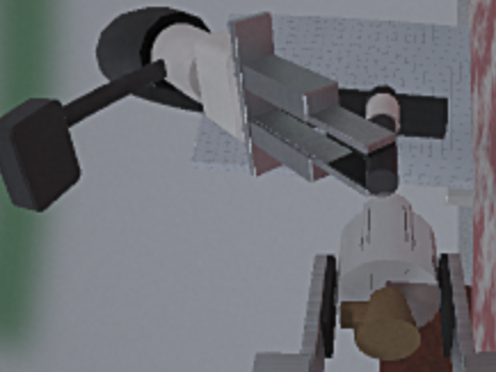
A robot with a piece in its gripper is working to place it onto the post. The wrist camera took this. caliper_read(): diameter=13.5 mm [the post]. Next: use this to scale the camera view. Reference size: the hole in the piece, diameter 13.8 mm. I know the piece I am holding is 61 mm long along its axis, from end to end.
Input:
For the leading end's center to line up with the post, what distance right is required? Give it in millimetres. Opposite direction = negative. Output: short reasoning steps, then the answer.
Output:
Leading end at (387, 212), post at (382, 183)
Gap along the axis ≈ 25.7 mm
Pushed straight on, it lands at (387, 175)
Its miss has a component of 5.0 px right
Scale that way ≈ 2.46 px/mm
Offset = 5.0 / 2.46 = 2.0 mm
Answer: -2.0
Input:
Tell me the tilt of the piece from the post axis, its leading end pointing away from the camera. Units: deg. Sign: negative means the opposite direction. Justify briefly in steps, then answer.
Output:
If it were straight, the piece would be seen about 36° from end-on
It's seen about 36° from end-on
Its rear end leans 36 - 36 = 0°
Answer: 0
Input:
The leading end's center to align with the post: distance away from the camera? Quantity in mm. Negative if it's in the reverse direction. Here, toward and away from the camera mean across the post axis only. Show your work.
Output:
Leading end at (387, 212), post at (382, 183)
Gap along the axis ≈ 25.7 mm
Pushed straight on, it lands at (387, 175)
Its miss has a component of 8.7 px towards the camera
Scale that way ≈ 2.07 px/mm
Offset = 8.7 / 2.07 = 4.2 mm
Answer: 4.2
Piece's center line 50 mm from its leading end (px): (387, 312)
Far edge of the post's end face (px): (382, 197)
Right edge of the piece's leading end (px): (412, 212)
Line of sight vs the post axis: 33°
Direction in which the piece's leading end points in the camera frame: [0.00, -0.55, 0.84]
